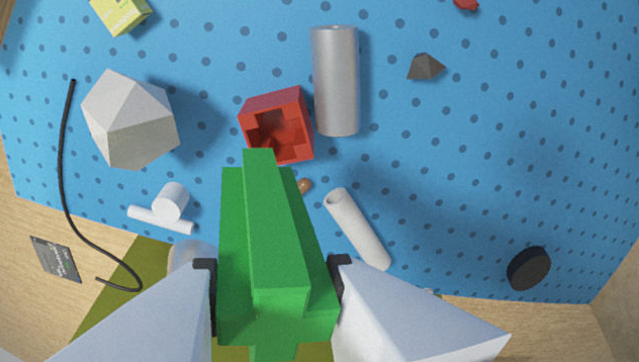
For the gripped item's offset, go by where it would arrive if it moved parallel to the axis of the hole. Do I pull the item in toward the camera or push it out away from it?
Push it out away from the camera, 7 mm.
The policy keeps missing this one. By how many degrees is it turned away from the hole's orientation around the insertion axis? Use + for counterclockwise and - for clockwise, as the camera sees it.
-19°
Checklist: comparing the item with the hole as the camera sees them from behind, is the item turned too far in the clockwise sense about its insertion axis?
Yes
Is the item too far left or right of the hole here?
left
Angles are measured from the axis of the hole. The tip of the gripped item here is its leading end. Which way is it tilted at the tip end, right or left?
left
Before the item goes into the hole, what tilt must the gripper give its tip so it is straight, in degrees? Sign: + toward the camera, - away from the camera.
+7°
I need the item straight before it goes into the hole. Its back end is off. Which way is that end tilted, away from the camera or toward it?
Toward the camera.
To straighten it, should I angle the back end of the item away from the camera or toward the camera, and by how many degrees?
Away from the camera, 7 degrees
